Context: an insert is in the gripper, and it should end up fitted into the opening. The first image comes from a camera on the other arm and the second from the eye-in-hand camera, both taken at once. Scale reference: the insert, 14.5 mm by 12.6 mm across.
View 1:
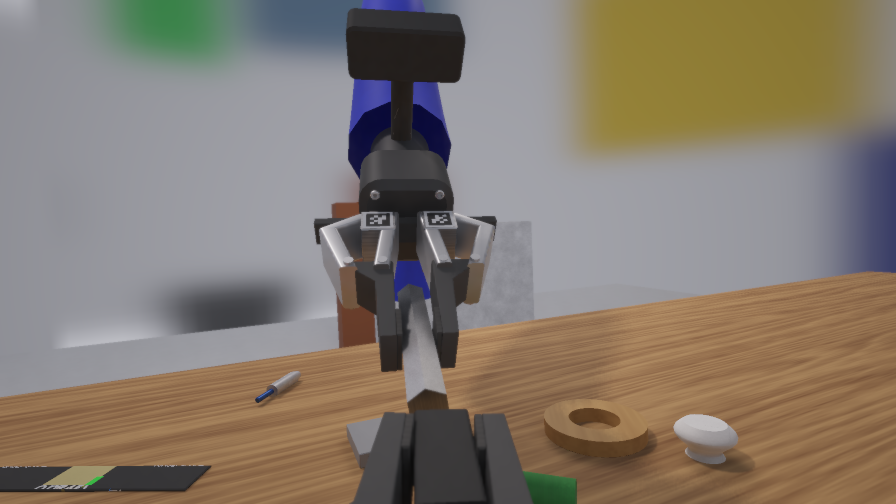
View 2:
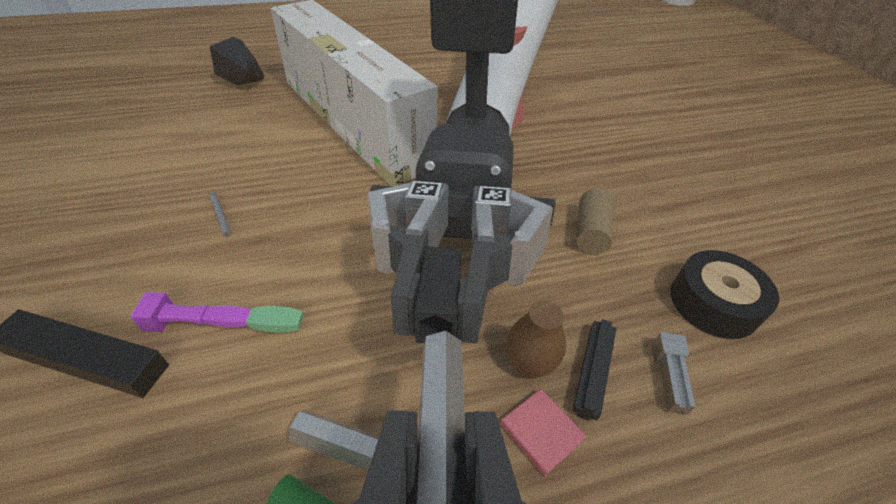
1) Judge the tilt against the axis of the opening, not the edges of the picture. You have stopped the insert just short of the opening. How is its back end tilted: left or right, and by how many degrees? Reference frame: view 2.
Right, 3.5°
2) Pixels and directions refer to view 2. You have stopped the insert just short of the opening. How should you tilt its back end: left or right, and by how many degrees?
Left, 3.5°
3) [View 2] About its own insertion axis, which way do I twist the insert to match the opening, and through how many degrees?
Counterclockwise, through 9.7 degrees.
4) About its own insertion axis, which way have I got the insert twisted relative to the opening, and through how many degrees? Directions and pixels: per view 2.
Clockwise, through 9.7 degrees.
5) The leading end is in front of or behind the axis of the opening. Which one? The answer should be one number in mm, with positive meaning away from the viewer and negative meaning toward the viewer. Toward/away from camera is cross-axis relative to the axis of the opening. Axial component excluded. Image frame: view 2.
-3
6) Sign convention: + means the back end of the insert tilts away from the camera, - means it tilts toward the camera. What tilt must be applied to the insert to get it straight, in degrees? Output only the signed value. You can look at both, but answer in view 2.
+4.7
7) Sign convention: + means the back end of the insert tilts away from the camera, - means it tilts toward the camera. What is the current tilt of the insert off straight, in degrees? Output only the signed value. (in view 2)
-4.7
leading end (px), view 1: (428, 407)
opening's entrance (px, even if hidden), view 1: (440, 435)
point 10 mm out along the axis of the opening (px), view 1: (439, 415)
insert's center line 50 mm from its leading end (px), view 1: (416, 333)
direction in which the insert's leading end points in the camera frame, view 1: [0.13, 0.30, -0.95]
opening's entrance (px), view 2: (435, 329)
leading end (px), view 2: (442, 346)
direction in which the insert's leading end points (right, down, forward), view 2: [0.00, -0.54, 0.84]
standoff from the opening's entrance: 10 mm
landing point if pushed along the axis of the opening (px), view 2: (444, 324)
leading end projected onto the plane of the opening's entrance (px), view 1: (429, 427)
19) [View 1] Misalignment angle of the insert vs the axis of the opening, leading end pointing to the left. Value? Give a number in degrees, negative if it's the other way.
-3.5
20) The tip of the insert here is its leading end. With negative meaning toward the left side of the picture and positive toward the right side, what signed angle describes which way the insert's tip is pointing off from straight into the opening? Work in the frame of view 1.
+3.5°
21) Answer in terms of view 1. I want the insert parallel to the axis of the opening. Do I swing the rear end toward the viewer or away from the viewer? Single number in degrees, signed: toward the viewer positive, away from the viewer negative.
-4.7
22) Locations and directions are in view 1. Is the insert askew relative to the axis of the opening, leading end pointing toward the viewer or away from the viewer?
away
